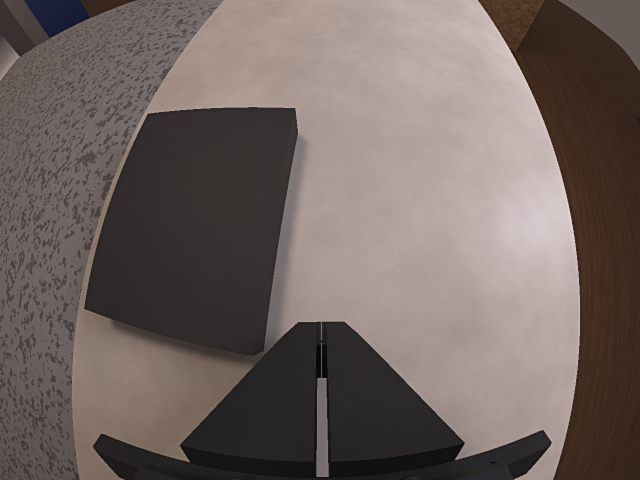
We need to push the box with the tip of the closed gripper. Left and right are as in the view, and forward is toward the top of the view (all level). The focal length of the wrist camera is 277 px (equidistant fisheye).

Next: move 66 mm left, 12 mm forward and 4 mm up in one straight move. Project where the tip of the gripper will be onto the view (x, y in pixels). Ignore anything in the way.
[173, 303]

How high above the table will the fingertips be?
19 mm

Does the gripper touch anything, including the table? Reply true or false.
true

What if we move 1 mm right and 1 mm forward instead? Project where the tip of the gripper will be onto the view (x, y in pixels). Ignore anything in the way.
[323, 336]

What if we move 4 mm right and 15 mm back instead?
[331, 372]

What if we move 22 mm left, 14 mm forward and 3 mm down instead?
[271, 305]

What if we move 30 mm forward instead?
[321, 267]

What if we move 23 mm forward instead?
[321, 284]
